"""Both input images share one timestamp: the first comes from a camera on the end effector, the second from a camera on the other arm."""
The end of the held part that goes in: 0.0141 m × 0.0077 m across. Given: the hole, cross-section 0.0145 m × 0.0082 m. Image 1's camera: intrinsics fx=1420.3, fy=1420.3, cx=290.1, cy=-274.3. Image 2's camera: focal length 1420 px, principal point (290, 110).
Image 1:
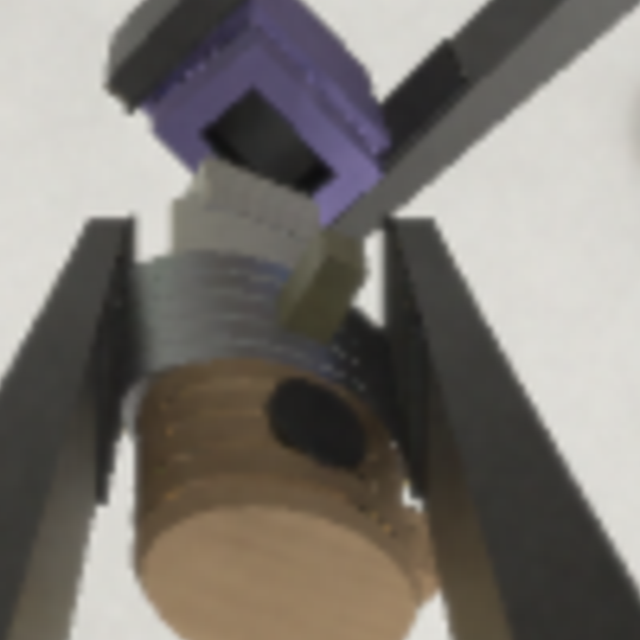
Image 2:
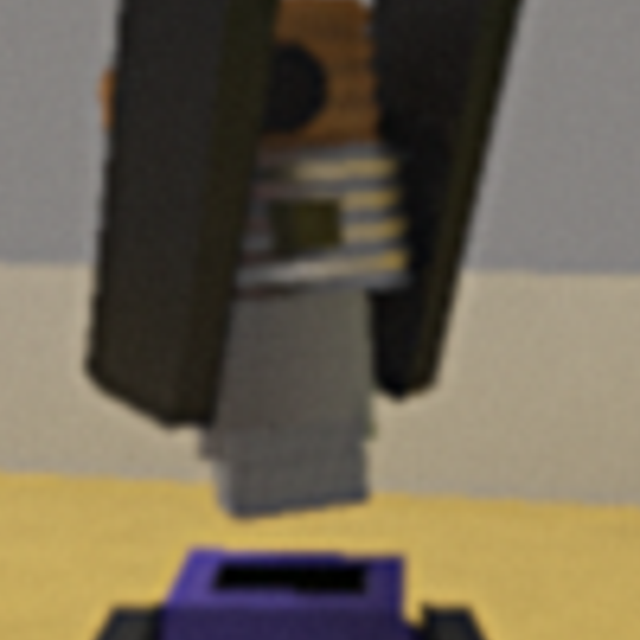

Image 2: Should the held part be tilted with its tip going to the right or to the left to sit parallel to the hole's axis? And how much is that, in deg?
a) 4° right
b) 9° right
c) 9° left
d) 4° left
d
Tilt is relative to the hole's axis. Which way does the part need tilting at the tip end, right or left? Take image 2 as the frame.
Left
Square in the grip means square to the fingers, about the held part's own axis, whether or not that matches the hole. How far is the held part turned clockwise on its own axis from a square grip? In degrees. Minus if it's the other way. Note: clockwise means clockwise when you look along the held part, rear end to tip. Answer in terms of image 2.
27
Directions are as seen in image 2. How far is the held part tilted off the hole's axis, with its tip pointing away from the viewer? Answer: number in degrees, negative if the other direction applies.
-4
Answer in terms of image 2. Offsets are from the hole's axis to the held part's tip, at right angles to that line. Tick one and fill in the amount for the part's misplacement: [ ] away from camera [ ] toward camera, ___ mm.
Away from camera, 4.0 mm
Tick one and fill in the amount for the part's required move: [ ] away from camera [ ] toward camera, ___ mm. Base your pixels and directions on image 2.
Toward camera, 4.0 mm
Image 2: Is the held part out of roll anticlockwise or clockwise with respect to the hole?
Anticlockwise
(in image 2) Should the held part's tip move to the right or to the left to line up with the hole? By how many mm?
Left, 0.1 mm
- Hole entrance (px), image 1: (268, 155)
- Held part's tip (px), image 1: (245, 204)
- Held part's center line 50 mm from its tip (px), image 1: (279, 585)
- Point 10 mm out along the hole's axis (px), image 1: (273, 198)
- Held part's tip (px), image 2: (291, 506)
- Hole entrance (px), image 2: (290, 577)
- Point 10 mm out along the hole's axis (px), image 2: (290, 475)
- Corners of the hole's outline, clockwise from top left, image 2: (222, 561), (366, 565), (363, 594), (210, 589)
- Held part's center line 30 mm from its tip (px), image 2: (270, 207)
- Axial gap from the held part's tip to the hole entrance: 5.8 mm
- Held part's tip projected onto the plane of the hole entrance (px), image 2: (291, 563)
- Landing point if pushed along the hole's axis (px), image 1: (243, 178)
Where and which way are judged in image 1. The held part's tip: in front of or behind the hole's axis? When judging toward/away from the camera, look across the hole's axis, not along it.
Behind
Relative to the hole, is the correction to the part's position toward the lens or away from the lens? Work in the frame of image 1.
Toward the lens
